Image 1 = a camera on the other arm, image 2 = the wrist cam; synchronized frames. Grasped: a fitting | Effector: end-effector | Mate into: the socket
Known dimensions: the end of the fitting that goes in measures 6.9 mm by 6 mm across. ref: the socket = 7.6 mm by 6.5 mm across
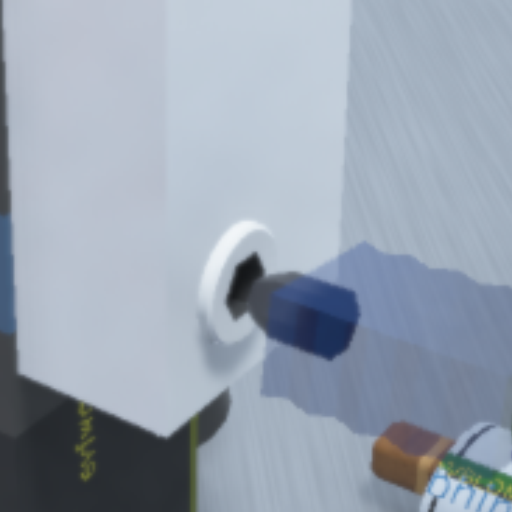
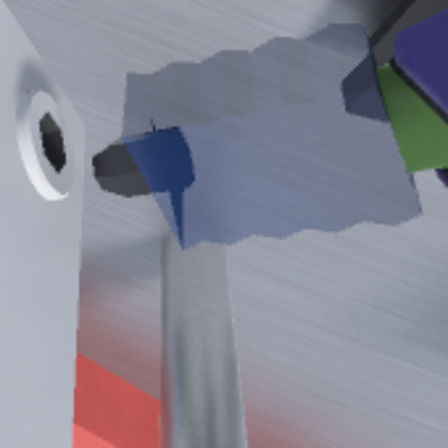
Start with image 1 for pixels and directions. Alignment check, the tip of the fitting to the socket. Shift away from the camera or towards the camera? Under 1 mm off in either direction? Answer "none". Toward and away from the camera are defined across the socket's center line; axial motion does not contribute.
Away

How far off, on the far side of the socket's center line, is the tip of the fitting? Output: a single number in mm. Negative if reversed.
-4.4

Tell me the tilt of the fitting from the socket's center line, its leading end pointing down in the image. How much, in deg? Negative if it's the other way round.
0

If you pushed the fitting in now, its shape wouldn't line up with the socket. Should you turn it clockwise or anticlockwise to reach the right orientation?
Turn it anticlockwise.

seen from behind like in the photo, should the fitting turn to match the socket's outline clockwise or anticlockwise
anticlockwise
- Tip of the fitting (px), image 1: (257, 296)
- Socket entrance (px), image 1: (245, 286)
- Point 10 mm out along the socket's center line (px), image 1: (335, 317)
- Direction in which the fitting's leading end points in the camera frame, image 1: [-0.73, -0.23, 0.64]
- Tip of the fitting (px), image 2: (99, 171)
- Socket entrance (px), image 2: (52, 142)
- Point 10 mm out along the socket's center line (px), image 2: (142, 124)
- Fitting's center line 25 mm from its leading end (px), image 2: (359, 125)
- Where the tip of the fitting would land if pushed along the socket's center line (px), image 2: (66, 177)
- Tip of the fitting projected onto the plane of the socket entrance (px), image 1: (224, 284)
